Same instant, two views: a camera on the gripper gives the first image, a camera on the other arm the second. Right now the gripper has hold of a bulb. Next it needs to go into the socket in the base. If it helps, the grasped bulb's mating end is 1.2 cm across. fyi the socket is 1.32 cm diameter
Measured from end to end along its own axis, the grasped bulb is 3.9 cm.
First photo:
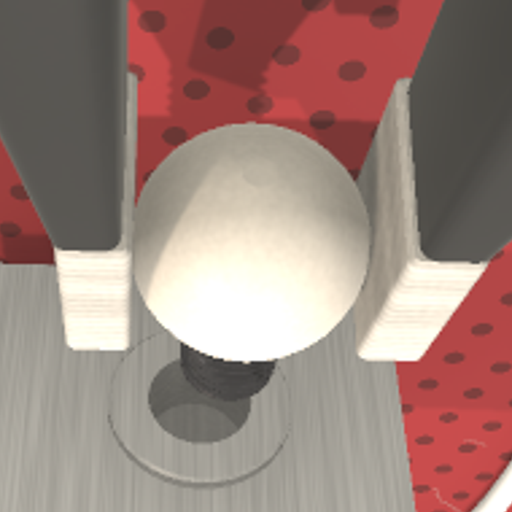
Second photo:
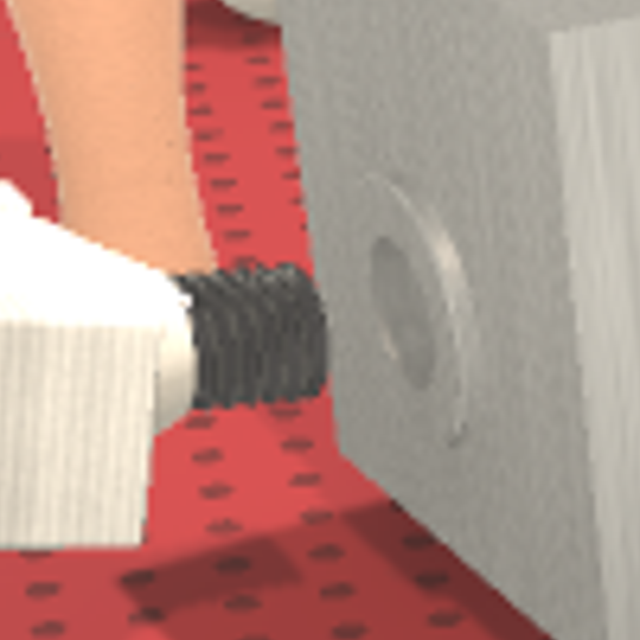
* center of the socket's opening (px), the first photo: (199,398)
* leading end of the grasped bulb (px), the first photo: (227,360)
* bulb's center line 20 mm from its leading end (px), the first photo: (242,276)
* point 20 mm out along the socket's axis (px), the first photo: (210,306)
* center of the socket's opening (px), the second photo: (402,313)
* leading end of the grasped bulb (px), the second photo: (304,331)
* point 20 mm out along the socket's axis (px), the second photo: (178,363)
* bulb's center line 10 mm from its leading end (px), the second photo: (191,342)
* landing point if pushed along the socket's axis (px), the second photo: (389,312)
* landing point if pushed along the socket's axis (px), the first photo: (222,393)
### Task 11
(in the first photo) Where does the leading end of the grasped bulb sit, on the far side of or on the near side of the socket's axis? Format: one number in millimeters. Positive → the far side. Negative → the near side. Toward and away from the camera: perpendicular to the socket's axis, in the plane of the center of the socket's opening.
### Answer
+1.2
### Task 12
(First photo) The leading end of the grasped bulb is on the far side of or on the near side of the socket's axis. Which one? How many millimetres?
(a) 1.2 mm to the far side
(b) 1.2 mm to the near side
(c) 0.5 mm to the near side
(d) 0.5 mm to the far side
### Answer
a
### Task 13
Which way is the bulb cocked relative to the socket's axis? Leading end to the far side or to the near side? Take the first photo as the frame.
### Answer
far side
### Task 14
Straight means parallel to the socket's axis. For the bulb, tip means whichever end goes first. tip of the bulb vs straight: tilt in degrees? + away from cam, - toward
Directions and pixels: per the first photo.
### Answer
+7°
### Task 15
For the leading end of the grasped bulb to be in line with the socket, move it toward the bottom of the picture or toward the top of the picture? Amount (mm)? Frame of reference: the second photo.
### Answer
0.3 mm down
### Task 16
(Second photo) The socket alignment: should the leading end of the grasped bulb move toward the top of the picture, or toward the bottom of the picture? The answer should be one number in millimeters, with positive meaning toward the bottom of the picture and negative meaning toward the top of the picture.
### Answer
+0.3
